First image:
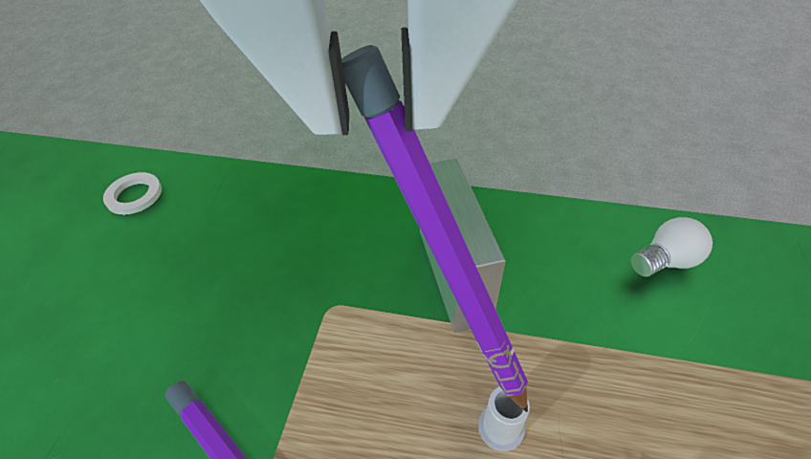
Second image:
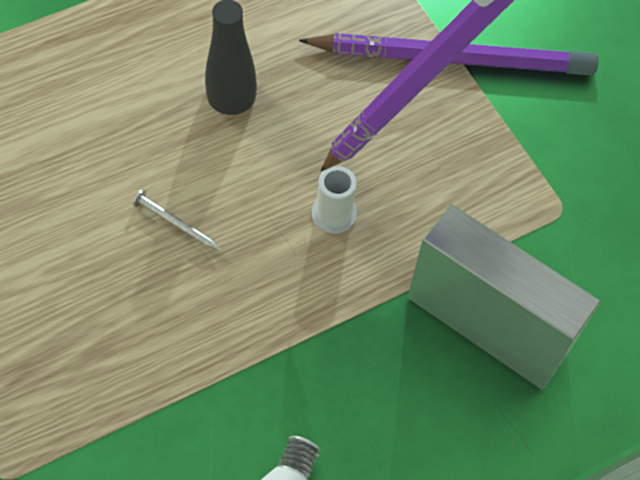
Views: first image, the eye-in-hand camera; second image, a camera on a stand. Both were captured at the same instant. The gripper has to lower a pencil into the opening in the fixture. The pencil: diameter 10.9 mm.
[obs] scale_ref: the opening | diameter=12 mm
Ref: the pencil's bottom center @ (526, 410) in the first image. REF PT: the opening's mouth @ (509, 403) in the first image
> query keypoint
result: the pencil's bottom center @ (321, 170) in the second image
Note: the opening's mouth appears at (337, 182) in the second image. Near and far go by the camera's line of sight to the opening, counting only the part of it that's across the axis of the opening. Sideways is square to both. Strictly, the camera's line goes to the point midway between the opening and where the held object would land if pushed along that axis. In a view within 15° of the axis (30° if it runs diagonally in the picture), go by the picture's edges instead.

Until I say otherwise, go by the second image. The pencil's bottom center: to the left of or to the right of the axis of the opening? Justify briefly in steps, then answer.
Bottom at (321, 170), opening at (337, 182)
Gap along the axis ≈ 7.3 mm
Pushed straight in, it lands at (320, 179)
Its miss has a component of 17.1 px left
Scale that way ≈ 2.31 px/mm
Offset = 17.1 / 2.31 = 7.4 mm
Answer: left
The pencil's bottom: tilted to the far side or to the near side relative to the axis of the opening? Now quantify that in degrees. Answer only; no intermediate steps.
5° to the near side
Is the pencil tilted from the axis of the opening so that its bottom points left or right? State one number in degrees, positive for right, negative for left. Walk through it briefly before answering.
Bottom at (321, 170)
50 mm back along its center line: (383, 109)
If it were straight, that would be at (327, 103)
The difference has a component of 57.0 px right
At about 2.56 px/mm, that's 57.0 / 2.56 = 22.3 mm
Its rear end leans asin(22.3 / 50) = 26° that way, so its bottom points left
Answer: -26
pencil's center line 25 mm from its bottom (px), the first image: (507, 370)
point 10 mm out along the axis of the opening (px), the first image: (512, 394)
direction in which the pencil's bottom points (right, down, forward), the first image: [0.40, 0.77, 0.50]
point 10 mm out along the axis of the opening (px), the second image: (339, 170)
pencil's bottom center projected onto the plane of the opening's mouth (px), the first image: (523, 417)
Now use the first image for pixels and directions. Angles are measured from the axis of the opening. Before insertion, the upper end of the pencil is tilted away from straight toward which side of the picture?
Left
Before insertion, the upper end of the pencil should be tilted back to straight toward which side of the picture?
Right
